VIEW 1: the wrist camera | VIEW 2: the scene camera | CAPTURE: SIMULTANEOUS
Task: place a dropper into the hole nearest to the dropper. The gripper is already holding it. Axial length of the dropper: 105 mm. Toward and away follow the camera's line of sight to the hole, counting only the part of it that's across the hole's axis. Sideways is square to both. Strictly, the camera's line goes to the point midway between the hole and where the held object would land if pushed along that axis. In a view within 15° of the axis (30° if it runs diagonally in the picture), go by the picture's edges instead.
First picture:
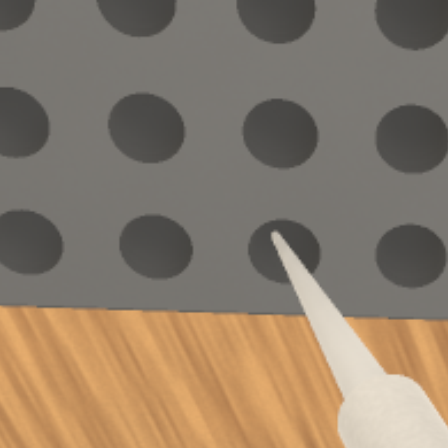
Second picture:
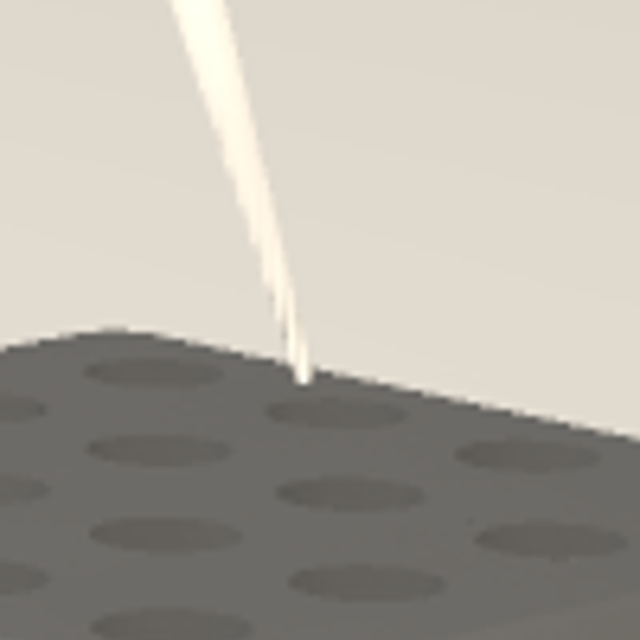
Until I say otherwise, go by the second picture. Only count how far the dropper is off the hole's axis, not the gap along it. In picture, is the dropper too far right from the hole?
No

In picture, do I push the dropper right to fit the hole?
Yes

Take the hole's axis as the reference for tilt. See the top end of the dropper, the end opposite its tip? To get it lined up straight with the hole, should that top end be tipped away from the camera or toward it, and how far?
Toward the camera, 12 degrees.

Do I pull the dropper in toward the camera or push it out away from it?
Push it out away from the camera, 3.3 mm.

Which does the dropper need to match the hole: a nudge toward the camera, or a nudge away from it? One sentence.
It needs a nudge away from the camera.

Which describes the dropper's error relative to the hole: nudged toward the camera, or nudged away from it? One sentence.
It's nudged toward the camera.

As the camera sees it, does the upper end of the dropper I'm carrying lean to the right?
No

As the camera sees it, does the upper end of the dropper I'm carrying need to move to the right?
Yes
